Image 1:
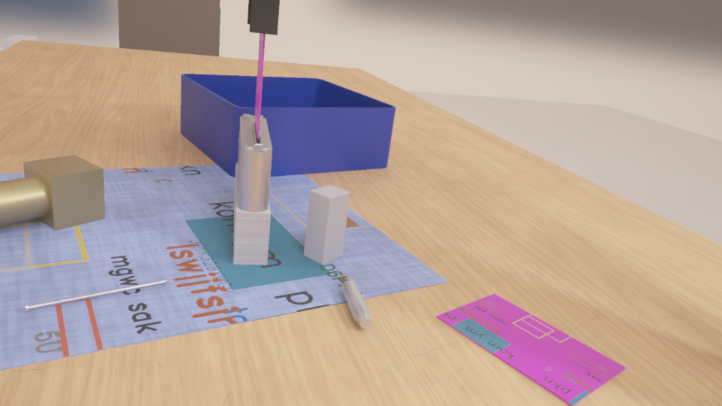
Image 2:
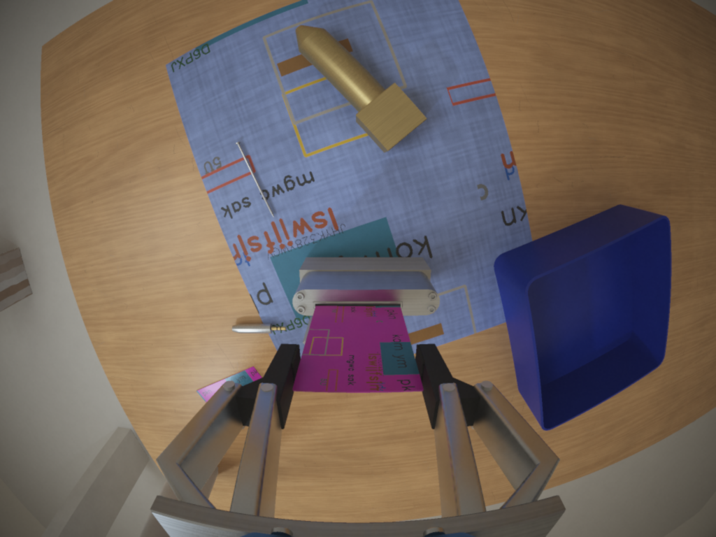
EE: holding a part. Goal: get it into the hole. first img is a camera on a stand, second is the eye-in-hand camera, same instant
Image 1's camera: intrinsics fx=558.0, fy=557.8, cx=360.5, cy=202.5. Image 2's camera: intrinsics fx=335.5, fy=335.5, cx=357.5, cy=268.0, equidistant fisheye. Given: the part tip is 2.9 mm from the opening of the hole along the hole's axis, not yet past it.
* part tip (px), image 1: (256, 127)
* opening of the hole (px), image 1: (257, 132)
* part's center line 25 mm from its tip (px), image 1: (258, 89)
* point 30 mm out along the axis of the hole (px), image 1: (260, 86)
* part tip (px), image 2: (358, 306)
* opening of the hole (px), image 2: (357, 305)
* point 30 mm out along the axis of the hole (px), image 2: (357, 327)
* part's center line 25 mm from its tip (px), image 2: (358, 324)
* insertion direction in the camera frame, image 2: [0.00, -0.30, 0.95]
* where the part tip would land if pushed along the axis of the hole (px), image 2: (358, 304)
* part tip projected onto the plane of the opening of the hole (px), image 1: (256, 132)
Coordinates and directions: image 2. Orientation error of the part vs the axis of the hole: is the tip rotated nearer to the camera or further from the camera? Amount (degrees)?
0°
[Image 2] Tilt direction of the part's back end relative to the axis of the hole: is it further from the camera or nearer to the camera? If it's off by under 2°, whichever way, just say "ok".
ok
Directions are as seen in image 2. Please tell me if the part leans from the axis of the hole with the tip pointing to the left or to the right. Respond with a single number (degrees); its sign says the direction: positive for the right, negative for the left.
0
